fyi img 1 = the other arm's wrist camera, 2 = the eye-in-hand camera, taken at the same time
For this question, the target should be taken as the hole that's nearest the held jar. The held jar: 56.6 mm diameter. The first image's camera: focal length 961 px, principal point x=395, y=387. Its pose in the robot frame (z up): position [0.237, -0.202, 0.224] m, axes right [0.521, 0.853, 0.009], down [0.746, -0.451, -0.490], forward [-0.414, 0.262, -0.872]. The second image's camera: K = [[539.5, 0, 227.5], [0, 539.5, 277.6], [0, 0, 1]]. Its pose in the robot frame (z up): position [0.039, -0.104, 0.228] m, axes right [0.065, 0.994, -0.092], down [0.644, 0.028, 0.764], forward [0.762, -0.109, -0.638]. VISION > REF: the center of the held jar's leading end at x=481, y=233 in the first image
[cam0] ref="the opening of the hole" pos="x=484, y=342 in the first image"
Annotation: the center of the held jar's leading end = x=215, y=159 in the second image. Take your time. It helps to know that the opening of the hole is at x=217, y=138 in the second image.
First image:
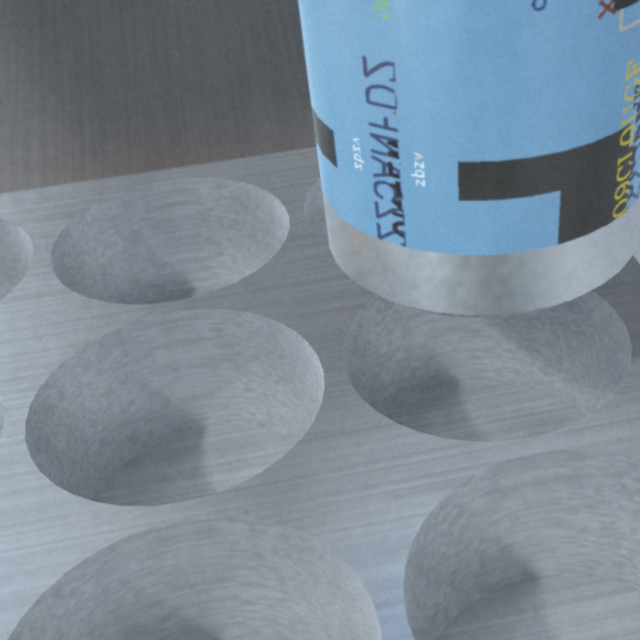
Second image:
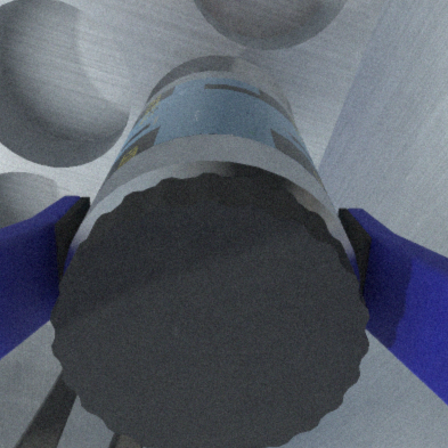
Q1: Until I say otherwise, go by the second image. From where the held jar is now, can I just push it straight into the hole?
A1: Yes. It's lined up and straight, so guide it straight in.
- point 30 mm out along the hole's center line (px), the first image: x=484, y=212
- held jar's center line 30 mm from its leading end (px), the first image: x=480, y=76
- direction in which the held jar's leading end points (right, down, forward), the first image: [0.06, 0.76, 0.65]
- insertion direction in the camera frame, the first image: [0.06, 0.76, 0.65]
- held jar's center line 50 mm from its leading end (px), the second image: x=214, y=222
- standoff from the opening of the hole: 0.0257 m
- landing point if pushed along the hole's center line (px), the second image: x=216, y=138
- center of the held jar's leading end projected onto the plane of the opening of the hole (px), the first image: x=482, y=343
